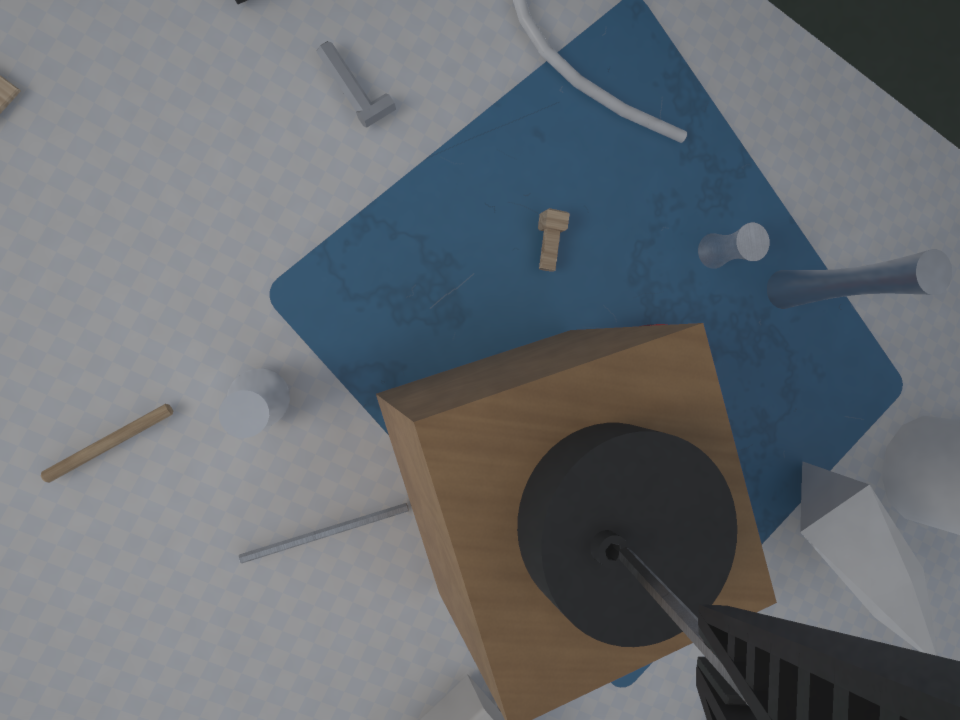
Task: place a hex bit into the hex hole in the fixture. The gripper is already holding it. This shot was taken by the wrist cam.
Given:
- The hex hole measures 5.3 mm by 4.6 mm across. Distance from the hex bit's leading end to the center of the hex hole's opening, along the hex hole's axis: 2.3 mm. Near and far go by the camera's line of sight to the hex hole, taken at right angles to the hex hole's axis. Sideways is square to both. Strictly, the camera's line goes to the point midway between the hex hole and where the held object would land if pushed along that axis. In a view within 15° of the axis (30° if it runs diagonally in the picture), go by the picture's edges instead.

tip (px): (625, 554)
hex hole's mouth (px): (613, 552)
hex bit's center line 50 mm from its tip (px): (695, 630)
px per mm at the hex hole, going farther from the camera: 3.1
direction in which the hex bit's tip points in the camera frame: [-0.08, -0.02, 1.00]
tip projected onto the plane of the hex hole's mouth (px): (621, 551)
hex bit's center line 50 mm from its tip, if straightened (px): (735, 627)
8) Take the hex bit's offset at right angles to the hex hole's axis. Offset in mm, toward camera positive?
-2.1 mm
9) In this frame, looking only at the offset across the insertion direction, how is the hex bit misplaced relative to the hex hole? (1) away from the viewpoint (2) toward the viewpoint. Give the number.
1
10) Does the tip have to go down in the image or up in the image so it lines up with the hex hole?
down
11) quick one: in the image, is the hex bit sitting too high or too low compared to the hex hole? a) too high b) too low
a
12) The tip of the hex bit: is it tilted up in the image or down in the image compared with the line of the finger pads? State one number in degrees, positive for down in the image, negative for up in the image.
-1
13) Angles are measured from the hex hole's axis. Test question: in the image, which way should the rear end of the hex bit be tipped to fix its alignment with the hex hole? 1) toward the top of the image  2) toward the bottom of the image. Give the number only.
1
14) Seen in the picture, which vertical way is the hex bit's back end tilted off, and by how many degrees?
Down, 6°
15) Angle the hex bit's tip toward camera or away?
toward
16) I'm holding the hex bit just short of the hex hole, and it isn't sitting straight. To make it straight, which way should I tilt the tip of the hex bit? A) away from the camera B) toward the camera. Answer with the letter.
B
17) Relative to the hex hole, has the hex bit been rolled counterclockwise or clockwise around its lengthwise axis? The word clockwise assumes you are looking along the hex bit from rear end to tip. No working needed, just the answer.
clockwise
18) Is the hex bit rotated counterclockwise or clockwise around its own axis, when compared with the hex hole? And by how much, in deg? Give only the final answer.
clockwise, 20°
